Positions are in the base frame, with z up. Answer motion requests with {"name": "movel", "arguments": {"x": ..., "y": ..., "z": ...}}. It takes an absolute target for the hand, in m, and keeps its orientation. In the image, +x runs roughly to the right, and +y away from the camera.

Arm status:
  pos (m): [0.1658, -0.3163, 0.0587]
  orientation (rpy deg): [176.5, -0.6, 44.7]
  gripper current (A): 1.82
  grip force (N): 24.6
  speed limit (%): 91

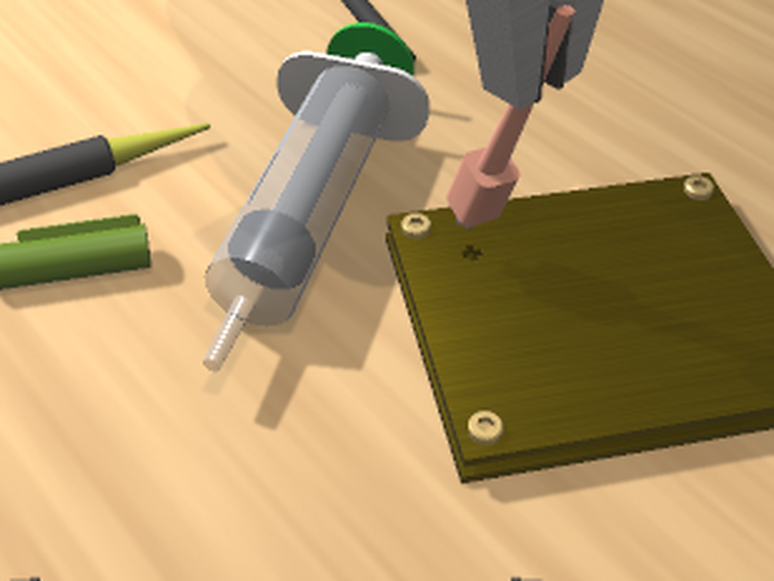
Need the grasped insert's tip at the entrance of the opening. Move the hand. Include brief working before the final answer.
Now at [0.1658, -0.3163, 0.0587]
Move by [0.0024, 0.0006, -0.0101]
x: 0.1658 + 0.0024 = 0.1682
y: -0.3163 + 0.0006 = -0.3157
z: 0.0587 - 0.0101 = 0.0486
Answer: {"name": "movel", "arguments": {"x": 0.1682, "y": -0.3157, "z": 0.0486}}
